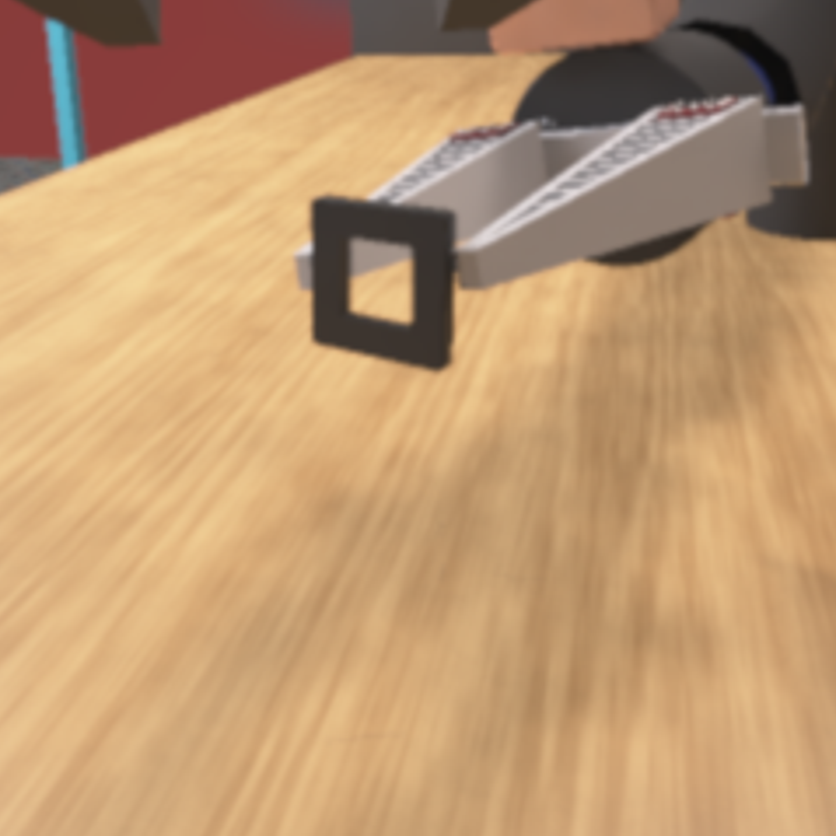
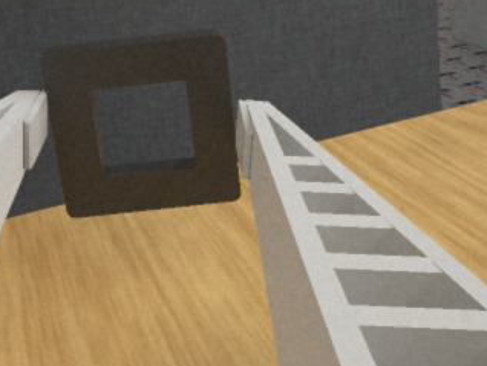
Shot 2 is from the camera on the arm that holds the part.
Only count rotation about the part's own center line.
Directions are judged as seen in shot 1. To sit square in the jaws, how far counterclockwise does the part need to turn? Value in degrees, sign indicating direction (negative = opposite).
+9
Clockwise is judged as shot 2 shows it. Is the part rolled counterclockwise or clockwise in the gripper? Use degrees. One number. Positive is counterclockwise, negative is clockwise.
+9
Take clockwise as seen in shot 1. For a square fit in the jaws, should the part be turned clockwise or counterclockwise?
Counterclockwise
